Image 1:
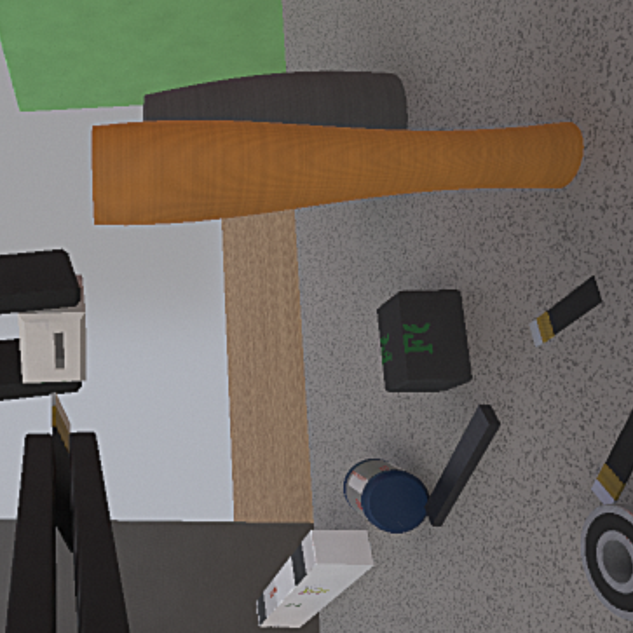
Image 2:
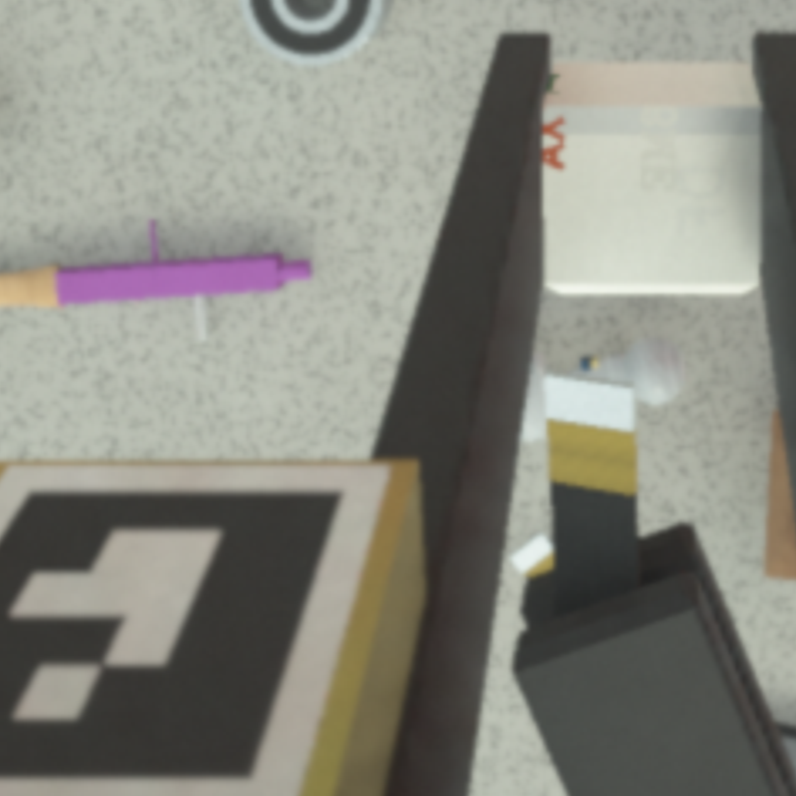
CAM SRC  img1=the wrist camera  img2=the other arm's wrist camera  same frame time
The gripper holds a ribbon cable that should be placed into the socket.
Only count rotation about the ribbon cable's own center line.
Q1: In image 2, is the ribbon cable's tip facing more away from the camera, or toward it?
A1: toward
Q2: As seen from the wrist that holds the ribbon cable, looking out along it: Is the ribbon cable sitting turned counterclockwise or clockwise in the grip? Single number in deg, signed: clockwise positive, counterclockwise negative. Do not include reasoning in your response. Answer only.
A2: -18.8
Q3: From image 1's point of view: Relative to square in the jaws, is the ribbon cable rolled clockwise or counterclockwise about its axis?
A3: counterclockwise
